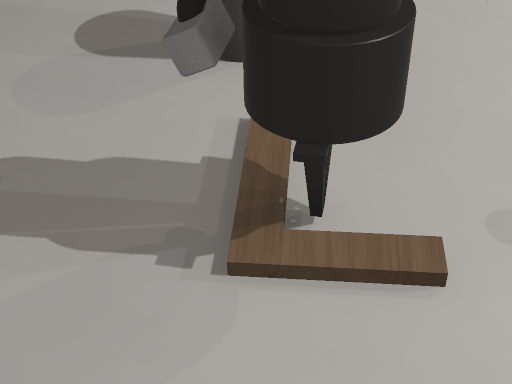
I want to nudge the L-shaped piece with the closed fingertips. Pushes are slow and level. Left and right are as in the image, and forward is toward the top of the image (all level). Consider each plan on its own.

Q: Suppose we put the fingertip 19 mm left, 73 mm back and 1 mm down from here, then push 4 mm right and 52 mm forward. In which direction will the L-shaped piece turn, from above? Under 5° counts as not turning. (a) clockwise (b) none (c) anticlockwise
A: b

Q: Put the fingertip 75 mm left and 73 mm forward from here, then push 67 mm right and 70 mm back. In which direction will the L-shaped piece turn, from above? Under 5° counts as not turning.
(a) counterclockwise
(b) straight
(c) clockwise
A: c

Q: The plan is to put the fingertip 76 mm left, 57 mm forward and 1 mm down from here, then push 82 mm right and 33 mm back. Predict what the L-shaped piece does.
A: It slides, and turns clockwise by about 25° (seen from above).

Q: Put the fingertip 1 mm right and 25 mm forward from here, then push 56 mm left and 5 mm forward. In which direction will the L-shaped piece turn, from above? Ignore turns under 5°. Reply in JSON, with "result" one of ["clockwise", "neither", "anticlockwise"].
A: {"result": "anticlockwise"}

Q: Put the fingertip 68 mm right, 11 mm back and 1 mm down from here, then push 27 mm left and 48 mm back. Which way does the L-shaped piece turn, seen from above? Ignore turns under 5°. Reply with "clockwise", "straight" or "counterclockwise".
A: clockwise

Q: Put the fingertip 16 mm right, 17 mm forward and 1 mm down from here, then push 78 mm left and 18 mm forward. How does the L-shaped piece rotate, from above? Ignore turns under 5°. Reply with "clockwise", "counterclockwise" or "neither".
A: counterclockwise

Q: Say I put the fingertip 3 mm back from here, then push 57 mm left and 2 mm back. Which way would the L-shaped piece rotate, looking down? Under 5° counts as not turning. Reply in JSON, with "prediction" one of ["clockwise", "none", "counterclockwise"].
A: {"prediction": "clockwise"}

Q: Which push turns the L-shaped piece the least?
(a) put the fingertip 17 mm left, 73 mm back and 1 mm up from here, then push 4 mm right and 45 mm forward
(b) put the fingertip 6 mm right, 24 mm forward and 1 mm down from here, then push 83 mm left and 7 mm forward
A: (a)
